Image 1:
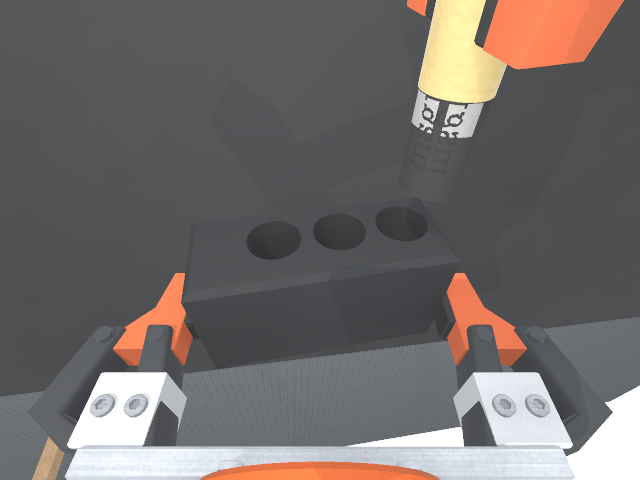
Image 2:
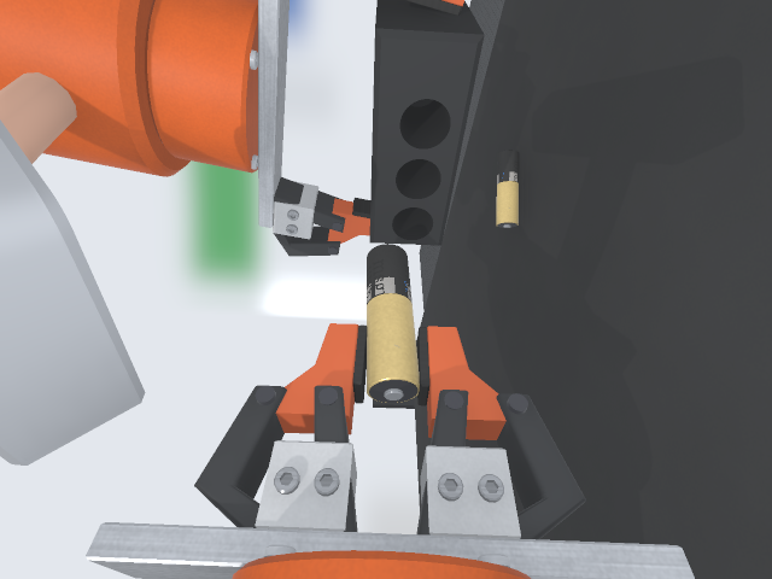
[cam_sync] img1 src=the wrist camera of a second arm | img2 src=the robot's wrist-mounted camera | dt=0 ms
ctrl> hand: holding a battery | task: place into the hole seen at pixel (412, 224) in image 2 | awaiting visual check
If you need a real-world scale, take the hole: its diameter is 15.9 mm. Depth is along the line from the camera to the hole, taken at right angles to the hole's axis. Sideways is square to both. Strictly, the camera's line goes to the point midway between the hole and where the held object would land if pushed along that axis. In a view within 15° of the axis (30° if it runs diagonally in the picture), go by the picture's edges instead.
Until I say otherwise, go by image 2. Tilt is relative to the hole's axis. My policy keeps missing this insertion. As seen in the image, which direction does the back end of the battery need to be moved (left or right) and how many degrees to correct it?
Left, 2 degrees
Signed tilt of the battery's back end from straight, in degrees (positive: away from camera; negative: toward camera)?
+2°
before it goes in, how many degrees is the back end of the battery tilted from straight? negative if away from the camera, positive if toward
-2°
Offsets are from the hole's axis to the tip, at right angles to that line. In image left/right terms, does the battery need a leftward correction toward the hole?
No
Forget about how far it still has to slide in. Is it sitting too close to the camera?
Yes
